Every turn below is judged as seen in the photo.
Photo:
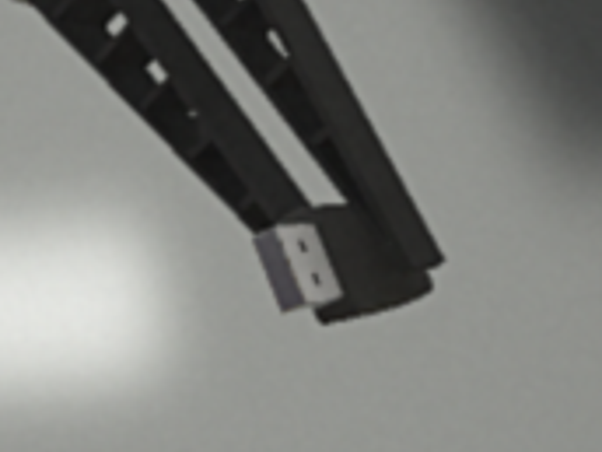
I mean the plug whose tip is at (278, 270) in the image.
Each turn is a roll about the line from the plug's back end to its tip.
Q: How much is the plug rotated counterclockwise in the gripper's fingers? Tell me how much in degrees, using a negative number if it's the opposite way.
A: -14
